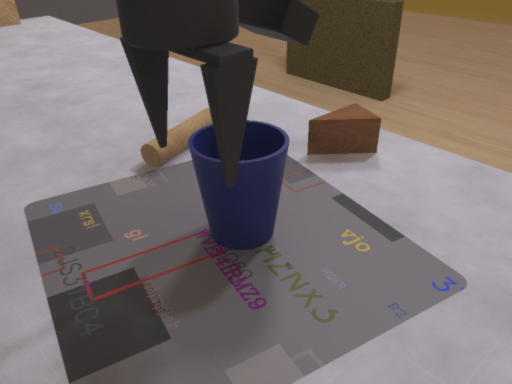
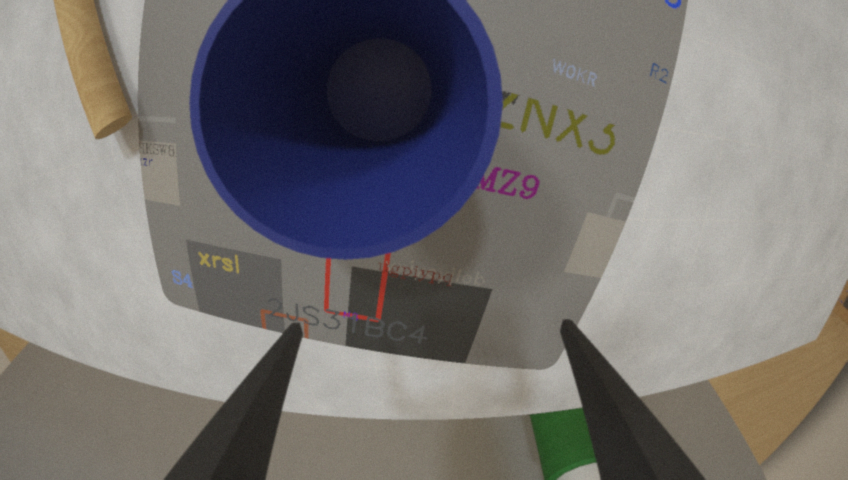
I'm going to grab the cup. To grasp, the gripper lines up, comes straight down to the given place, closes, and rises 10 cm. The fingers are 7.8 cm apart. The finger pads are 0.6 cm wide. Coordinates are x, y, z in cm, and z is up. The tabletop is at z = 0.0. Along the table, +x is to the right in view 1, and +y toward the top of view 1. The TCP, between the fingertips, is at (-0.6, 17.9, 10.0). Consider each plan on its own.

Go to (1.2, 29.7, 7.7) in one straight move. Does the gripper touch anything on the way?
Yes.

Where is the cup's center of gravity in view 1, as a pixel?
(240, 190)

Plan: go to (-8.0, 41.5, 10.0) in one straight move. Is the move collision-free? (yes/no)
yes

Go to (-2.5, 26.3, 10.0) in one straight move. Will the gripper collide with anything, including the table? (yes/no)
no

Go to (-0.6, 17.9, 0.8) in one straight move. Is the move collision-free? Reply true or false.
false

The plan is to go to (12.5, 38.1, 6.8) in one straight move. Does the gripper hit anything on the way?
Yes.
